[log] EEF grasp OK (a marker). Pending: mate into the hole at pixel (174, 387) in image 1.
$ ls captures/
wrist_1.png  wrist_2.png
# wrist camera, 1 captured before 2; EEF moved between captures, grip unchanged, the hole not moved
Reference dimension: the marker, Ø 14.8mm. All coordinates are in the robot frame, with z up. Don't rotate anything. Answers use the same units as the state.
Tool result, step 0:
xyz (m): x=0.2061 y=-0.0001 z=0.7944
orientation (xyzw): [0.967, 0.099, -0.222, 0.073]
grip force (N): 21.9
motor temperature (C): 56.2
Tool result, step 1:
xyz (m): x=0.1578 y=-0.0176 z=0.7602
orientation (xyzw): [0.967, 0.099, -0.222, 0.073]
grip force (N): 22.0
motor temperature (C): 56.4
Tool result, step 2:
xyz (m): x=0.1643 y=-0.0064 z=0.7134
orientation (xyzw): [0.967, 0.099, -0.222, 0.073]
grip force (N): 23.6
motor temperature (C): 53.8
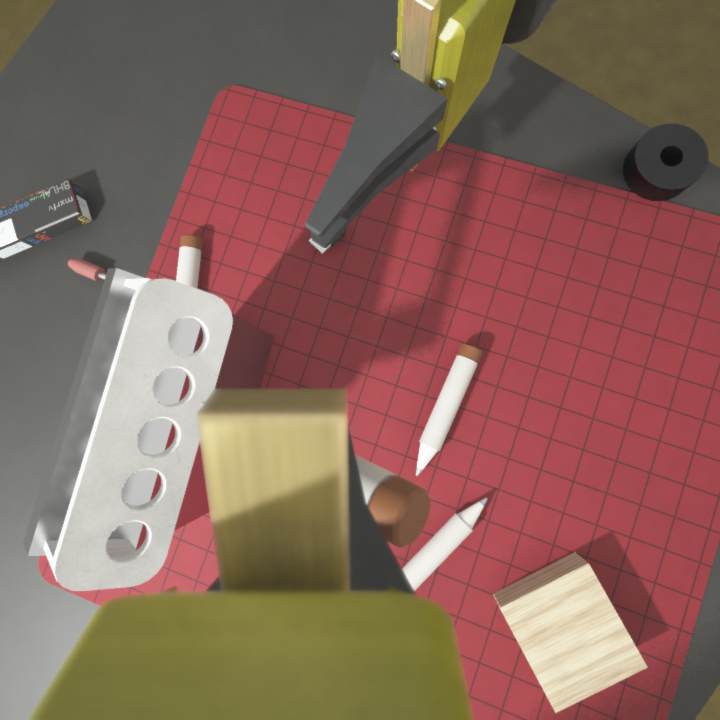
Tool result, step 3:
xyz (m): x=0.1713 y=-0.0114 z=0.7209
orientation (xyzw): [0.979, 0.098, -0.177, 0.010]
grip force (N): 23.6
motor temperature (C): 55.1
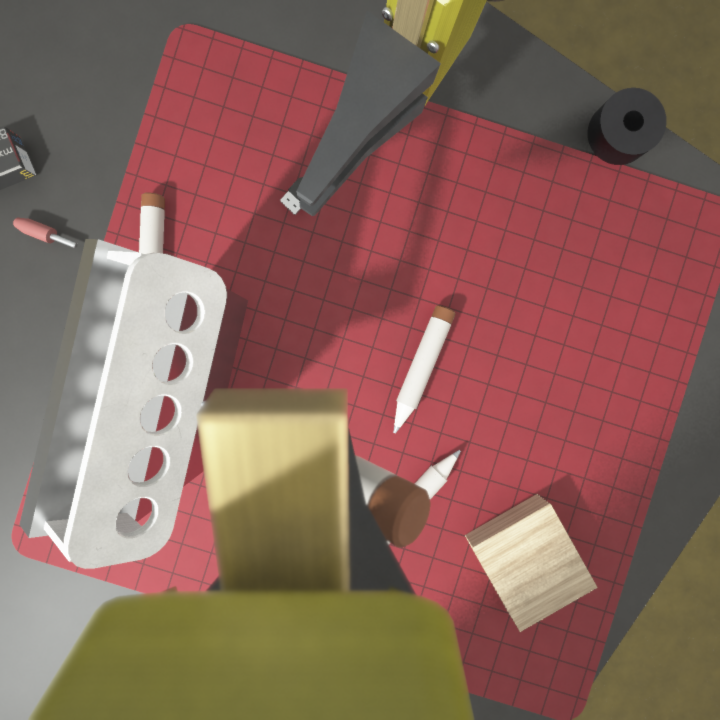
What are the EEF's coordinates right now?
x=0.1713 y=-0.0114 z=0.7209

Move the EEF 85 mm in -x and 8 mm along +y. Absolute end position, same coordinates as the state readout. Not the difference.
x=0.0863 y=-0.0034 z=0.7209

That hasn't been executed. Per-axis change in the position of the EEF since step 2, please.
x=0.0070 y=-0.0050 z=0.0075
